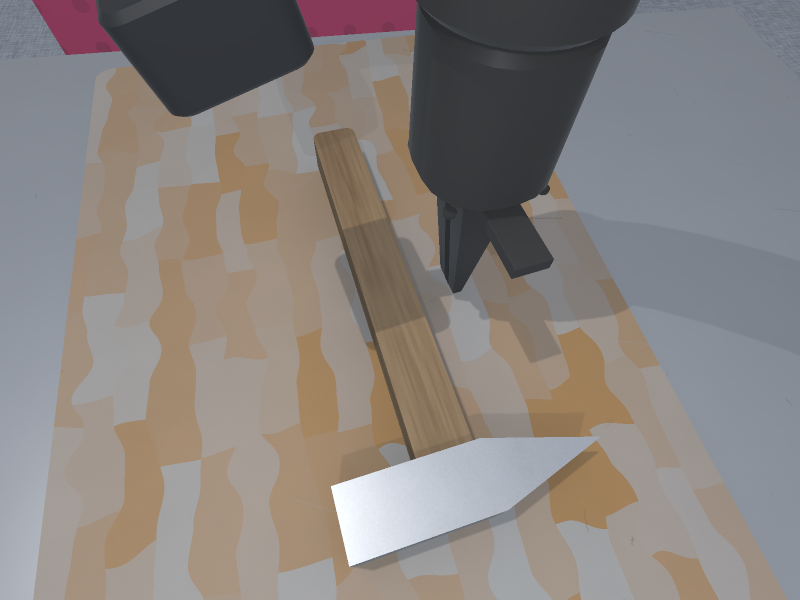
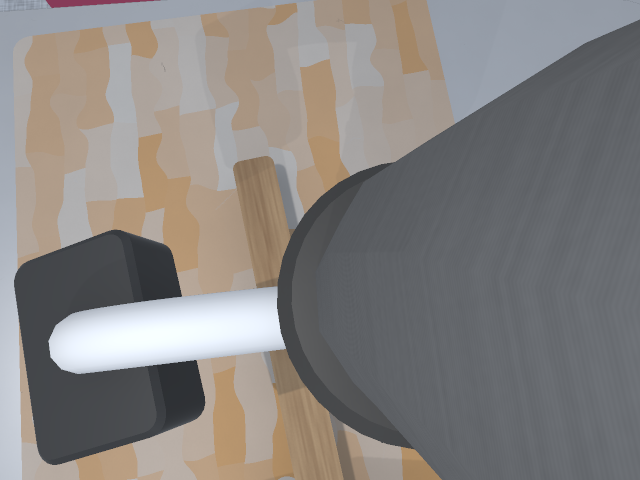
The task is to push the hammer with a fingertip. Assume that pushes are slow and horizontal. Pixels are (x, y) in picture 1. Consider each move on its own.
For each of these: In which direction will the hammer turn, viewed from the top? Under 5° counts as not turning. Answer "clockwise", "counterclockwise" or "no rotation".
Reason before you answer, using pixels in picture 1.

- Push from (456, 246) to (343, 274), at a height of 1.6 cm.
Center of mass: (437, 462)
Looking along the push, its line passes 9.3 cm right of the center of mass.
Pushing on the right turns it counterclockwise.
Answer: counterclockwise

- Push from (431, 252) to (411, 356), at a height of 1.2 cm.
Center of mass: (437, 462)
Looking along the push, its line passes 1.8 cm right of the center of mass.
Pushing on the right turns it counterclockwise.
Answer: counterclockwise
